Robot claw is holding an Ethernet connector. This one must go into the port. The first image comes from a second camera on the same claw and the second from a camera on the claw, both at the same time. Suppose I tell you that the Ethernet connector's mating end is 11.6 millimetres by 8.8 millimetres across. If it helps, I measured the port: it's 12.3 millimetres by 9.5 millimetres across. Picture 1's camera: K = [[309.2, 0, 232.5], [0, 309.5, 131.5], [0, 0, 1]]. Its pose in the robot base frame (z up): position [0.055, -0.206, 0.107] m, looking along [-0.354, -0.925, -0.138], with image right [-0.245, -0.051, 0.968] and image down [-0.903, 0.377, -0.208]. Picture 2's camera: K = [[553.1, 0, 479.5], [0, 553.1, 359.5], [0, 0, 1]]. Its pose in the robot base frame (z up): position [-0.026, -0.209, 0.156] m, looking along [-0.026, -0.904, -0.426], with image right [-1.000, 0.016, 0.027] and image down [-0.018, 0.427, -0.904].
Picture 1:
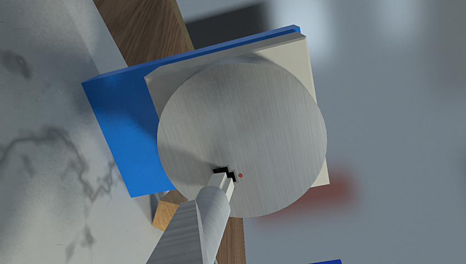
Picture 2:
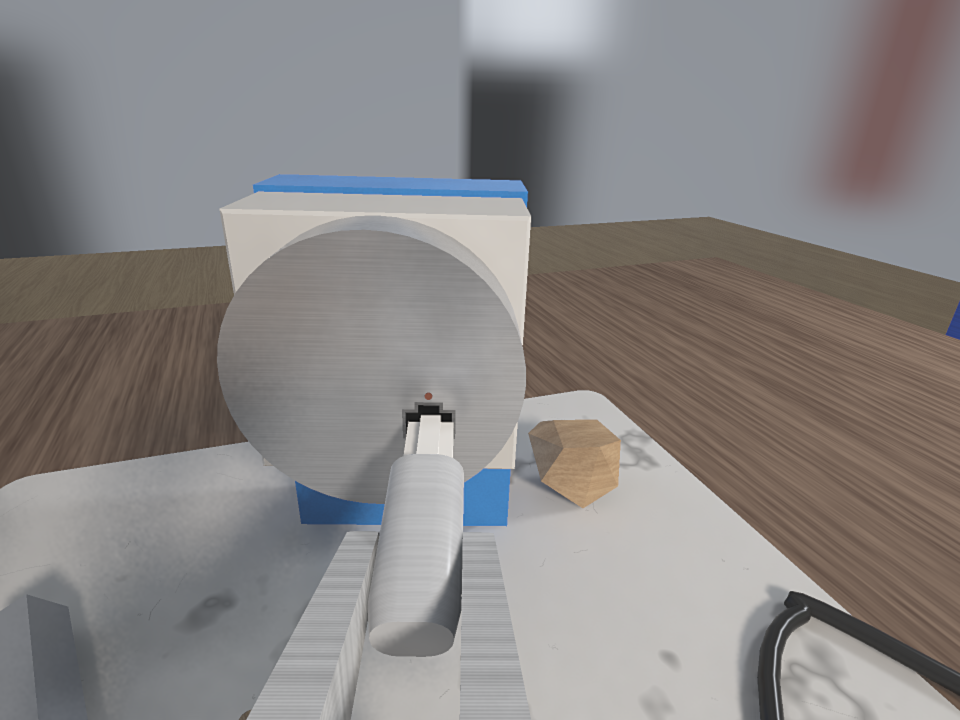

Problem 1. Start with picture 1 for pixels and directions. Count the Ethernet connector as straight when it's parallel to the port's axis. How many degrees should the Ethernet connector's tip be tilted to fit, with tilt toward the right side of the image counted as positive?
-8°

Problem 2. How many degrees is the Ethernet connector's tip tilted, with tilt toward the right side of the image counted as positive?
8°

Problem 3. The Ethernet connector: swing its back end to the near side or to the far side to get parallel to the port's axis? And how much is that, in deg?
Near side, 3°

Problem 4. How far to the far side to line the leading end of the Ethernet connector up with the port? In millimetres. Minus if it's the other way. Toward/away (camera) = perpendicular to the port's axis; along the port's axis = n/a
-0.9

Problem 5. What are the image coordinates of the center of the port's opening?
(223, 178)

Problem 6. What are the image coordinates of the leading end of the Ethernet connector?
(222, 183)

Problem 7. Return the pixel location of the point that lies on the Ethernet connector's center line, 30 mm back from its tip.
(204, 225)

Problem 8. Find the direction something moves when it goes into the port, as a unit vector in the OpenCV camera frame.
[0.05, -0.38, 0.92]

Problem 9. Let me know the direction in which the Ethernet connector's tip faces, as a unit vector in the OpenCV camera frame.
[0.20, -0.40, 0.89]

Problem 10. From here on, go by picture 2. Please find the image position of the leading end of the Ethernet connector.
(431, 431)

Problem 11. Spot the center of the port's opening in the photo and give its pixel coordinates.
(428, 424)

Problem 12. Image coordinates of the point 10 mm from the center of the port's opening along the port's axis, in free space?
(426, 445)

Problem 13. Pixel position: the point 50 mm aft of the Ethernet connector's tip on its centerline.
(414, 608)

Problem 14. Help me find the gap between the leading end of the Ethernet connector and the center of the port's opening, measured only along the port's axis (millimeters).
2.6 mm

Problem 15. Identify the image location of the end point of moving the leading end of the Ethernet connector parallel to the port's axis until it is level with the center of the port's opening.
(431, 425)

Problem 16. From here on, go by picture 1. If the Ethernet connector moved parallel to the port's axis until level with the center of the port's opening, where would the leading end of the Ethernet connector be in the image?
(222, 180)

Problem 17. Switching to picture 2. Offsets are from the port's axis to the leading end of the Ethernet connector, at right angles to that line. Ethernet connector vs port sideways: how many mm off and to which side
0.8 mm, right

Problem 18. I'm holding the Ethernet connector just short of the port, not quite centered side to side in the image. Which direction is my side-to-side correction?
Leftward.
